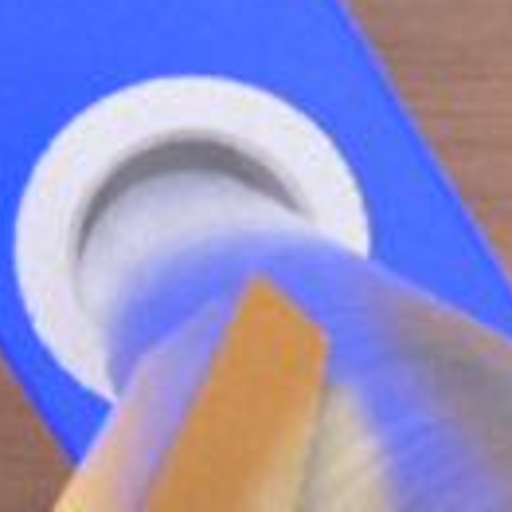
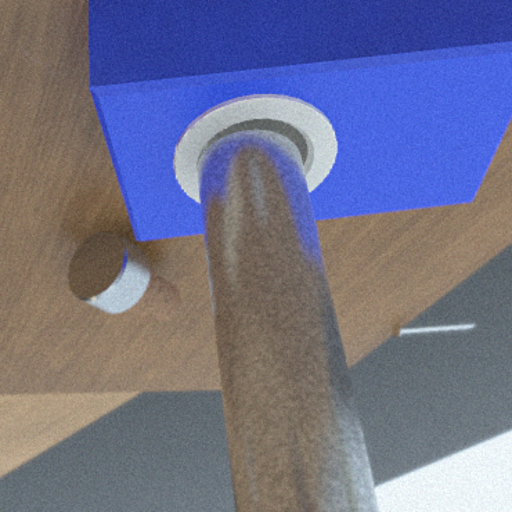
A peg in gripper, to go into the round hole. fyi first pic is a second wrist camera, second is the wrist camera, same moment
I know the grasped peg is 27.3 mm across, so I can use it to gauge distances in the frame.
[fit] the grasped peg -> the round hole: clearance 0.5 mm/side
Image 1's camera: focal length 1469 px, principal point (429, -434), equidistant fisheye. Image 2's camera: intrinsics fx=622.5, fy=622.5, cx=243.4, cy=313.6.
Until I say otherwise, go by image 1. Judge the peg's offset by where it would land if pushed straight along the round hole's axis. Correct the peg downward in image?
No
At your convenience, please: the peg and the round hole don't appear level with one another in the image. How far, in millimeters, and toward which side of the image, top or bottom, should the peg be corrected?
Toward the top, 3.0 mm
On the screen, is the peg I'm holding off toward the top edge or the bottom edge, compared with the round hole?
bottom
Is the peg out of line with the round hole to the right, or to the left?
left
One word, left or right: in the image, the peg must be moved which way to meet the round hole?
right
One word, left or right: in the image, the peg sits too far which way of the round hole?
left
